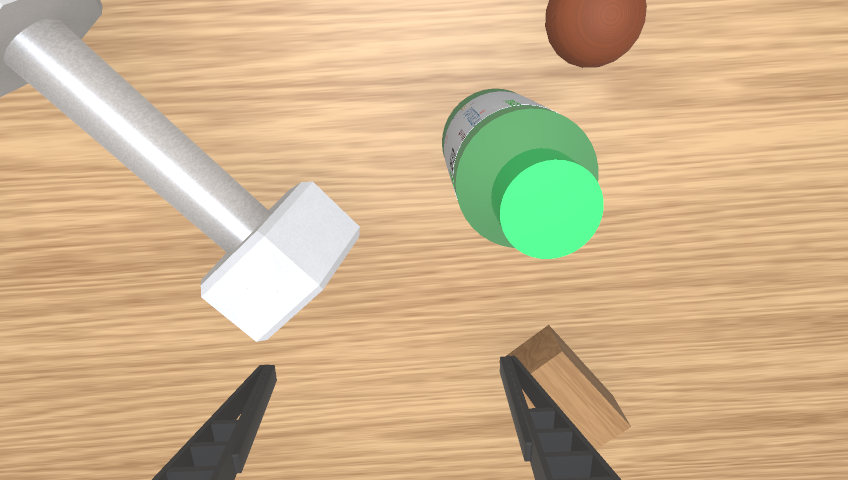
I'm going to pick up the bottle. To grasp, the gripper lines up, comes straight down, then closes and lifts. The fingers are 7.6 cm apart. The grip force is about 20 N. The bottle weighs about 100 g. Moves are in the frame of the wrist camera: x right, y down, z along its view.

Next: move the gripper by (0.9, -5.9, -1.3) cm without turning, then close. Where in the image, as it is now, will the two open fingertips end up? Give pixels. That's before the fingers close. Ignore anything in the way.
(292, 195) and (533, 188)

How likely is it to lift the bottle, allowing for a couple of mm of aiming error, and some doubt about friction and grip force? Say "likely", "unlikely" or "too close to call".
unlikely

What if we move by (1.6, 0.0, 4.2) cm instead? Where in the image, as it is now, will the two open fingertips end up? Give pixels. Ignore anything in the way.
(343, 346) and (524, 340)

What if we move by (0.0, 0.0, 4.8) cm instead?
(307, 343) and (483, 337)

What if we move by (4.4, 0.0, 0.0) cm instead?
(404, 372) and (627, 364)
